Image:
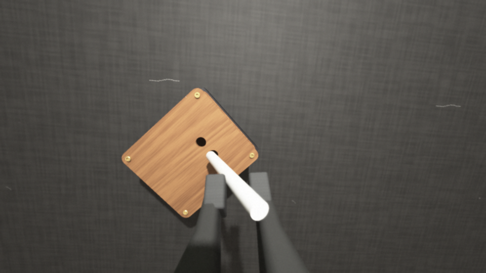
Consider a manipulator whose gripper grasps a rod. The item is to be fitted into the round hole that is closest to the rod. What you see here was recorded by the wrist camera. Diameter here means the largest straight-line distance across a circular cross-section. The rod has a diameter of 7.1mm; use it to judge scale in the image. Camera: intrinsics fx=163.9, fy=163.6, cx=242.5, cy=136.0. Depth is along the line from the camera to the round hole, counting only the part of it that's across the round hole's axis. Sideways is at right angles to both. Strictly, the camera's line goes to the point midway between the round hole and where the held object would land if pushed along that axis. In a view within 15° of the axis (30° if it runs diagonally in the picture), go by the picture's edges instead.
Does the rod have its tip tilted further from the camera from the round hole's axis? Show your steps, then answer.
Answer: Tip at (210, 155)
50 mm back along its center line: (233, 181)
If it were straight, that would be at (195, 185)
The difference has a component of 16.6 px nearer to the camera
At about 2.01 px/mm, that's 16.6 / 2.01 = 8.3 mm
Its rear end leans asin(8.3 / 50) = 10° that way, so its tip points further from the camera
Answer: Yes

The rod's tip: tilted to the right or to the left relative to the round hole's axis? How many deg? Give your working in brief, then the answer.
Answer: Tip at (210, 155)
50 mm back along its center line: (233, 181)
If it were straight, that would be at (195, 185)
The difference has a component of 33.0 px to the right
At about 2.1 px/mm, that's 33.0 / 2.1 = 15.7 mm
Its rear end leans asin(15.7 / 50) = 18° that way, so its tip points to the left
Answer: 18° left

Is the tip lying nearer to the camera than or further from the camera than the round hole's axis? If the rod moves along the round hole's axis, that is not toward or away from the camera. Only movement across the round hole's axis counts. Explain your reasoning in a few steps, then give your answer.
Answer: Tip at (210, 155), round hole at (213, 155)
Gap along the axis ≈ 13.2 mm
Pushed straight in, it lands at (213, 151)
Its miss has a component of 3.2 px nearer to the camera
Scale that way ≈ 1.15 px/mm
Offset = 3.2 / 1.15 = 2.8 mm
Answer: Nearer

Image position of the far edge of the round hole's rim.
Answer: (210, 159)

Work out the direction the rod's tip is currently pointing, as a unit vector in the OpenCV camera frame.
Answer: [-0.40, -0.14, 0.90]
